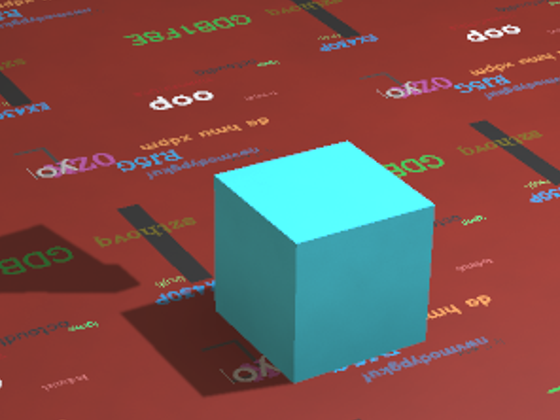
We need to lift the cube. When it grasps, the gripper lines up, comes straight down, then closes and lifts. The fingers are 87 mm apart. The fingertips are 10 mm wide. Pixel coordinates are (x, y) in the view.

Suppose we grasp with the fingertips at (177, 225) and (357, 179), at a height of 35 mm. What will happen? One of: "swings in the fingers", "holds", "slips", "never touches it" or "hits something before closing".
never touches it
